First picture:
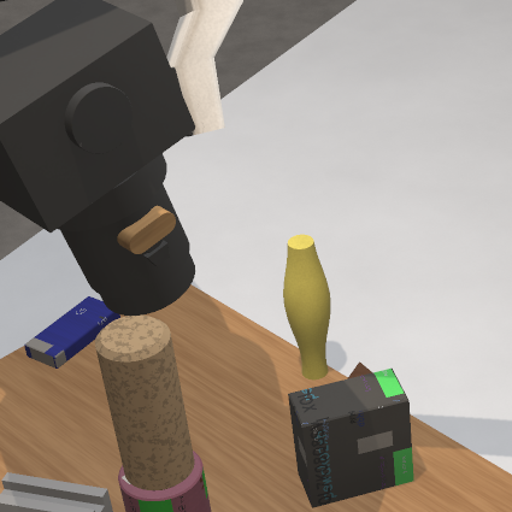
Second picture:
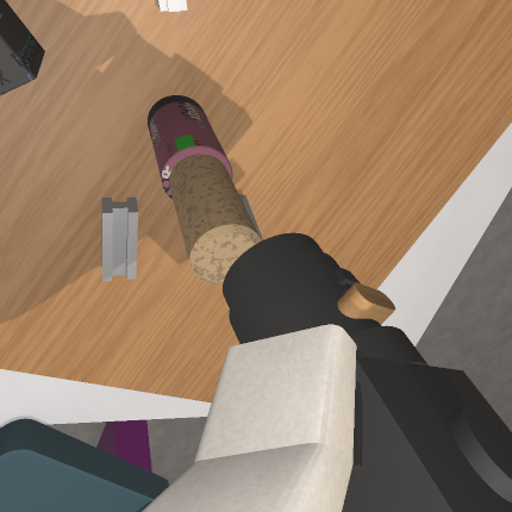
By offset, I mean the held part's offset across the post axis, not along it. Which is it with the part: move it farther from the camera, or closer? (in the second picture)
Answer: Move it farther from the camera, 9 mm.

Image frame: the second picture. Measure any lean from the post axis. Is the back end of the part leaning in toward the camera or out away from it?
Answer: away

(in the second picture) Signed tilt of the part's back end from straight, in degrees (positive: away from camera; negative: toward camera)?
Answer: +12°

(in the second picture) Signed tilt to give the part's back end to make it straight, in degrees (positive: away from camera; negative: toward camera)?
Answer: -12°

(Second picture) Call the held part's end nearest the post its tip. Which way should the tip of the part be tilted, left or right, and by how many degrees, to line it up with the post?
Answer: Right, 4 degrees

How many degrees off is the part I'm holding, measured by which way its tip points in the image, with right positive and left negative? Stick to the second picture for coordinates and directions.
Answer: -4°

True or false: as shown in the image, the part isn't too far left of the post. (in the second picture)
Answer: True
